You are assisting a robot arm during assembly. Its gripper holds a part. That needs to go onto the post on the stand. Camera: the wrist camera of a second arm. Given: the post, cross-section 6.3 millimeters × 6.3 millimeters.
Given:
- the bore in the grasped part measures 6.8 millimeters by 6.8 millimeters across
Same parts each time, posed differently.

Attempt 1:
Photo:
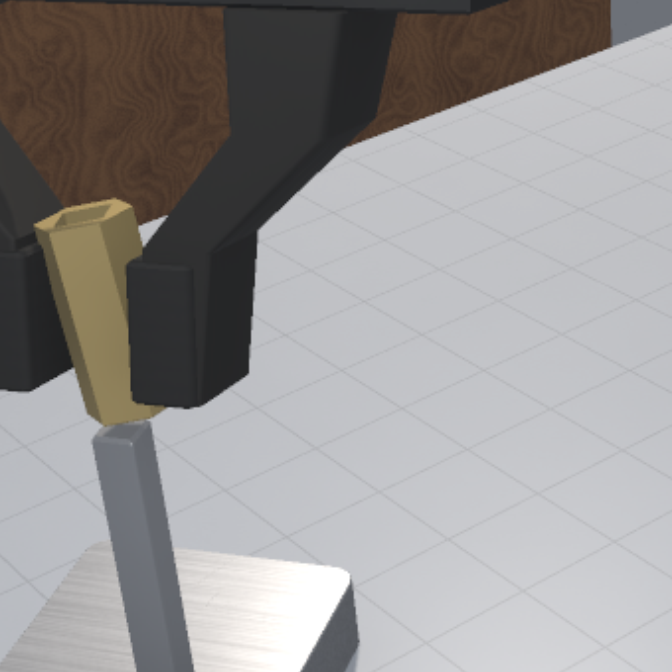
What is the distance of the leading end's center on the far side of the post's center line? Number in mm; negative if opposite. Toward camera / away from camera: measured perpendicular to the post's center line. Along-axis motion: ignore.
-2
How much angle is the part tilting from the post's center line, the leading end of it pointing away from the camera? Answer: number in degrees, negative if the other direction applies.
-11
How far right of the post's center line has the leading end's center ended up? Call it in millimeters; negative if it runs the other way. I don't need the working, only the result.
2
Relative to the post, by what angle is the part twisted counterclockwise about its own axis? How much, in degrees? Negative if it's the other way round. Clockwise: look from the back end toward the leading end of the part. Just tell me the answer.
17
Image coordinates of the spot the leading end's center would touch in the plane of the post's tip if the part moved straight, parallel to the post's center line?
(140, 432)

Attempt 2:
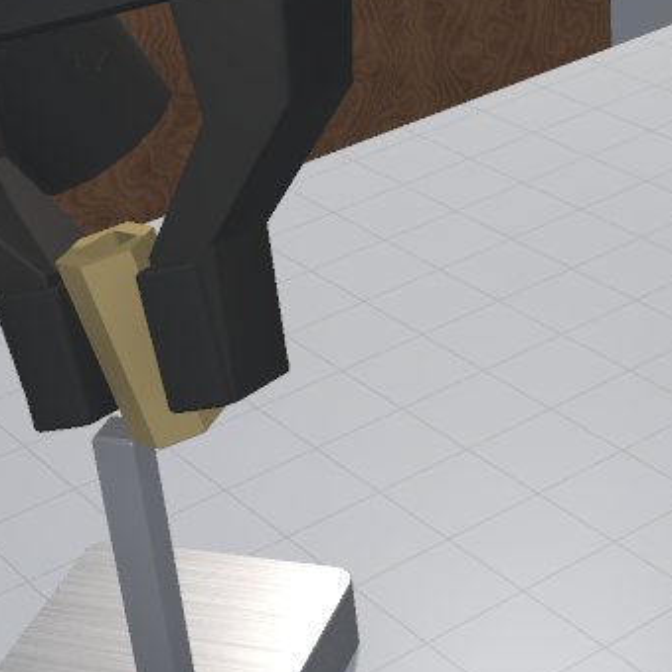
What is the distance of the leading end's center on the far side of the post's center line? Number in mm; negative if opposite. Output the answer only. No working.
-5
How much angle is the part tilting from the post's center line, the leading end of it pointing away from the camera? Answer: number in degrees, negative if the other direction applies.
-8
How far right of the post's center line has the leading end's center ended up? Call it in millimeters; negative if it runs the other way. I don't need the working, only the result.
8
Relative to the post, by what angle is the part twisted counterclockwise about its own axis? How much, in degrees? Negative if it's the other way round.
-32
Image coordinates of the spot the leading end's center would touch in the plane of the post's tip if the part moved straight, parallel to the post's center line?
(182, 436)

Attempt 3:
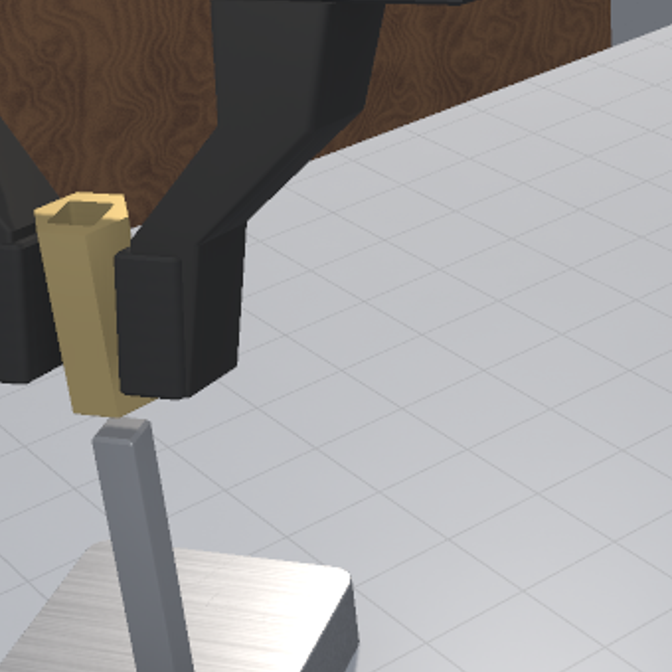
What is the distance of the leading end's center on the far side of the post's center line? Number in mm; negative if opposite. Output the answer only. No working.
0
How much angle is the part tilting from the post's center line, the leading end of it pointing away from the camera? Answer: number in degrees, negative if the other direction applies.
0
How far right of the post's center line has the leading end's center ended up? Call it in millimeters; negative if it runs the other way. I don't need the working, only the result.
0
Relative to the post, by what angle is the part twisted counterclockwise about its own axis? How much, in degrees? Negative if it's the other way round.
0
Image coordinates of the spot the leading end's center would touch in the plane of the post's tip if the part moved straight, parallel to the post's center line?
(120, 427)

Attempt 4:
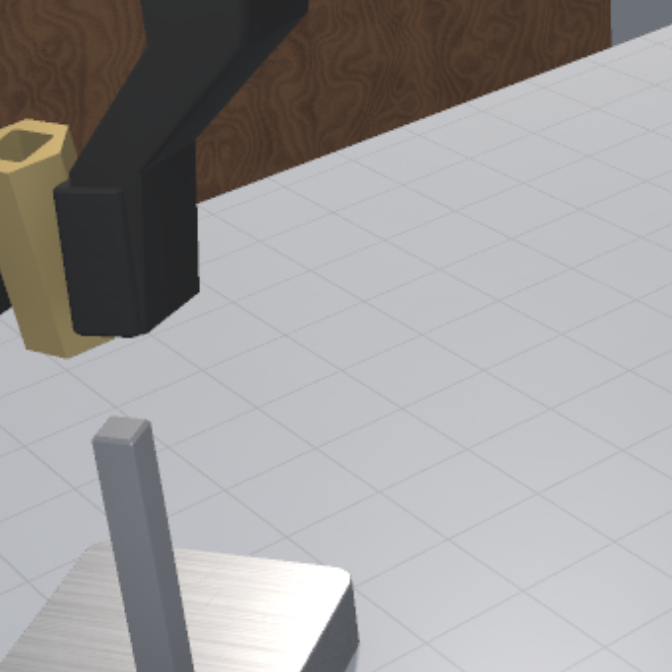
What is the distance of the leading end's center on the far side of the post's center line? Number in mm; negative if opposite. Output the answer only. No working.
-7
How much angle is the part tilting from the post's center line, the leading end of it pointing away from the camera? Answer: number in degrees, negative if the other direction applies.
4
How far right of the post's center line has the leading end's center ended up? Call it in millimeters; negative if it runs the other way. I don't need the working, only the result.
-4
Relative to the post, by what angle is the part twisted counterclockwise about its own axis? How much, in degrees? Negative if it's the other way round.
-13
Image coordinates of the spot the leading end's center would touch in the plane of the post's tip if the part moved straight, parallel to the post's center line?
(99, 457)

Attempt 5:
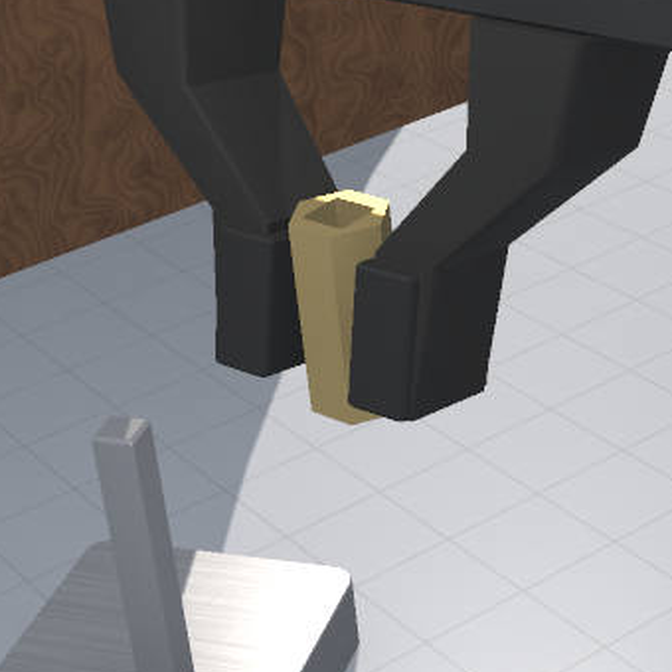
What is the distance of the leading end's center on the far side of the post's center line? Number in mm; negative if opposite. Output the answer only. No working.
-11
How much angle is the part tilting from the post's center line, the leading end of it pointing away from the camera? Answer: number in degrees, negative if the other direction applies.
0
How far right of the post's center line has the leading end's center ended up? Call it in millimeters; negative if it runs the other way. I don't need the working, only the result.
32
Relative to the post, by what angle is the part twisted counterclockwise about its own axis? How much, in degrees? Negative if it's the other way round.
-21
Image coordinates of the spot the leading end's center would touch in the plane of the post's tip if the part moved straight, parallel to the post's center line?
(363, 435)

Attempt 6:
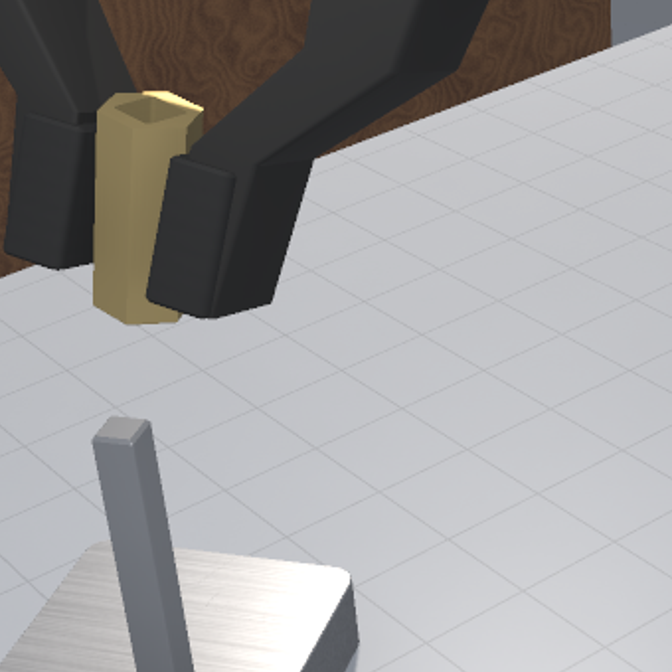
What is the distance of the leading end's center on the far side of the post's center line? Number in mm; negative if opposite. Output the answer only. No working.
-2
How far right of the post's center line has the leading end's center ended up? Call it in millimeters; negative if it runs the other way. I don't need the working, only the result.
6
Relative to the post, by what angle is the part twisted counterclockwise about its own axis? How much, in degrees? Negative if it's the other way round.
-25
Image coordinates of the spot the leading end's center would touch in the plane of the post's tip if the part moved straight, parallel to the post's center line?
(164, 427)

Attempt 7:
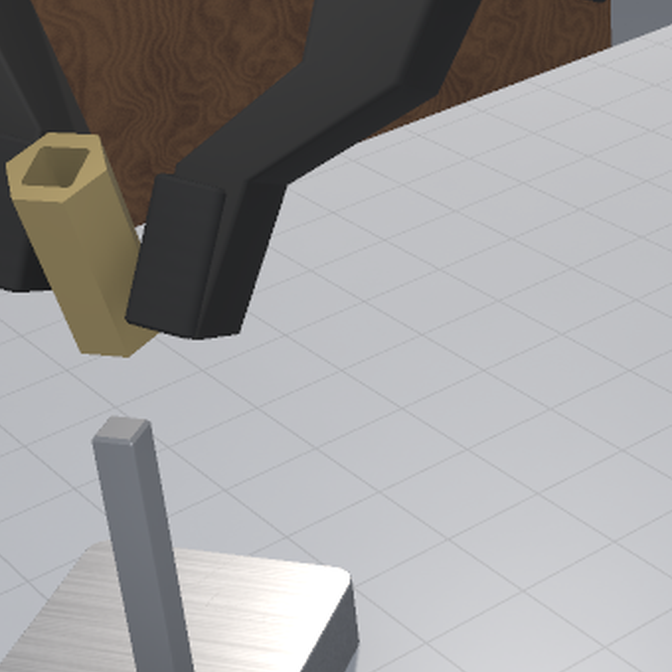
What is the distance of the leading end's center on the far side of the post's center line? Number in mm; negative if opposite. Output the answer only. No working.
-8
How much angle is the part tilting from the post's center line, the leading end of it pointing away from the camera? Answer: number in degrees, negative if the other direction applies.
16
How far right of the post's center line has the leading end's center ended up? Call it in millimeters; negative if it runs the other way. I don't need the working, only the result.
3
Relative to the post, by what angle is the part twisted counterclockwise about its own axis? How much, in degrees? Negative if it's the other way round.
0
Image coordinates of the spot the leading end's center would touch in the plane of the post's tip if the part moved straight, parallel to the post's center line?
(144, 453)
